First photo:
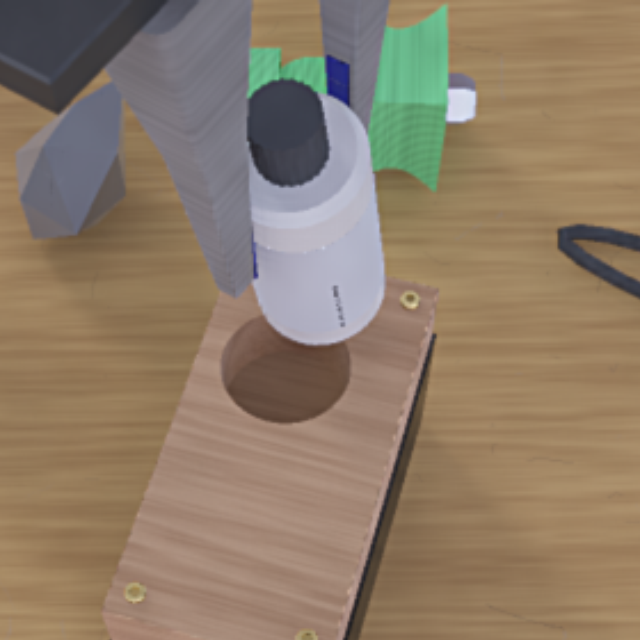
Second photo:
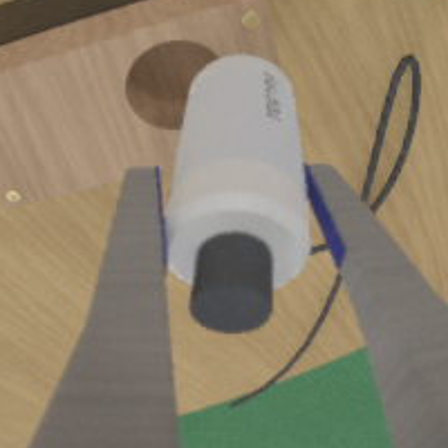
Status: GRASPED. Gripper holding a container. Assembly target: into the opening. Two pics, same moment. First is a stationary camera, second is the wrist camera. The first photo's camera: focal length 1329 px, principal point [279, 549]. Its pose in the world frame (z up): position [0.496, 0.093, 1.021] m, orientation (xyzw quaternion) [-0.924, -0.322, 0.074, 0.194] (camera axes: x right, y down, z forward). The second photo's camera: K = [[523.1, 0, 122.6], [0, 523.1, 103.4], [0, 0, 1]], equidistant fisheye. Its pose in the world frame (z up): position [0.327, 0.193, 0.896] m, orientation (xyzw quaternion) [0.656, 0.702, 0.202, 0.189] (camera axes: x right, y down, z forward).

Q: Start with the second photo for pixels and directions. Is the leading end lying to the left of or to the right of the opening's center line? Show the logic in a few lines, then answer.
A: Leading end at [241, 98], opening at [177, 87]
Gap along the axis ≈ 8.6 mm
Pushed straight in, it lands at [235, 82]
Its miss has a component of 57.3 px right
Scale that way ≈ 3.61 px/mm
Offset = 57.3 / 3.61 = 15.9 mm
So: right
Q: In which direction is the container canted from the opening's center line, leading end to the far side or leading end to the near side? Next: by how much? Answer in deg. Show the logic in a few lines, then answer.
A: If it were straight, the container would be seen about 34° from end-on
It's seen about 31° from end-on
Its tail end leans 34 - 31 = 3° to the near side, so its leading end points to the far side
So: far side, 3°
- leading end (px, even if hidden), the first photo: [321, 288]
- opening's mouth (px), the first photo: [285, 366]
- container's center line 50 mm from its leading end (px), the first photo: [294, 168]
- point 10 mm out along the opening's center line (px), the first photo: [285, 341]
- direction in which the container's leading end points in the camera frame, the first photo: [0.13, 0.25, 0.96]
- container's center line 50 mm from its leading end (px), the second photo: [235, 236]
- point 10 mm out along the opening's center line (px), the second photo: [180, 106]
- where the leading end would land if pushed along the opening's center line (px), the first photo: [321, 311]
